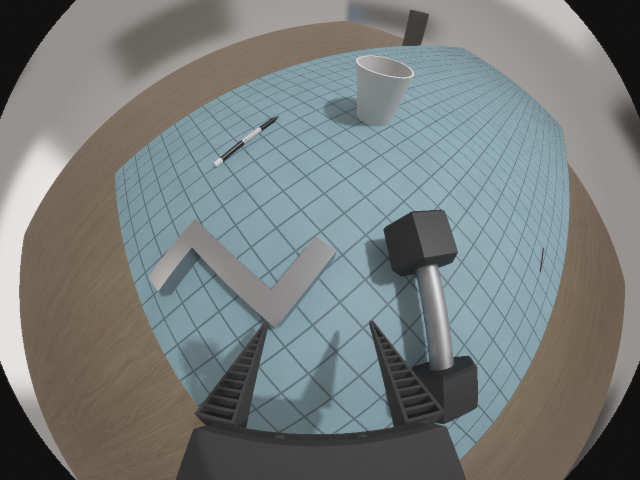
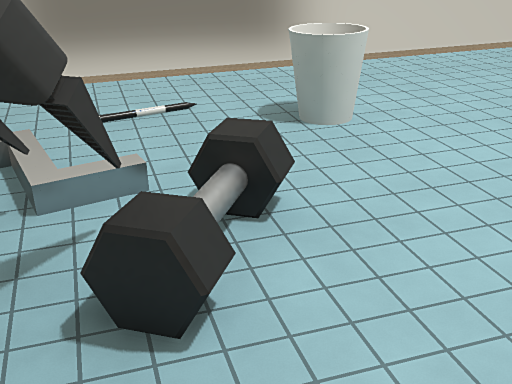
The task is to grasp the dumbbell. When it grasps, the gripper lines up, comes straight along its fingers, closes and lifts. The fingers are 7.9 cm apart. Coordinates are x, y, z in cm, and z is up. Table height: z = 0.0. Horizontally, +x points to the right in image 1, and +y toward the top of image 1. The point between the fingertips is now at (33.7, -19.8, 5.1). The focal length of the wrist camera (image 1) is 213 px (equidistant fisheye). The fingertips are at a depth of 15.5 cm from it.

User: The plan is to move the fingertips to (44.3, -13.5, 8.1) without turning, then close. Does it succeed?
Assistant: No.
